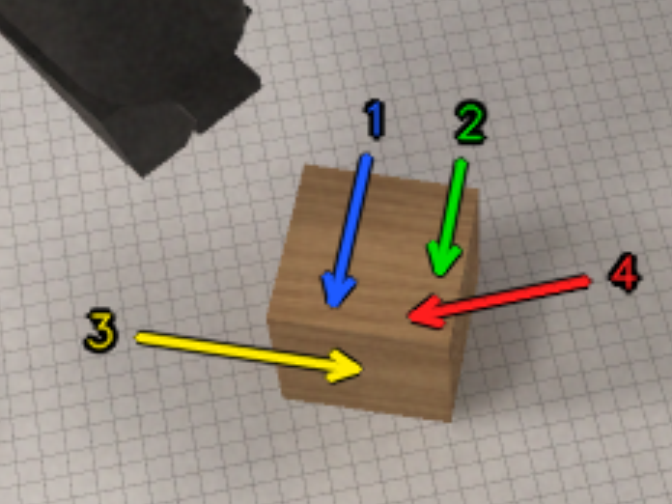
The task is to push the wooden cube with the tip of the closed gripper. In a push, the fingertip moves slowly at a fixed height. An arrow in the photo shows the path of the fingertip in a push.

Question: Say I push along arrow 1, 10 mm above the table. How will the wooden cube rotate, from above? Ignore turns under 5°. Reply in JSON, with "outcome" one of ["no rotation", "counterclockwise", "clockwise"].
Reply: {"outcome": "counterclockwise"}
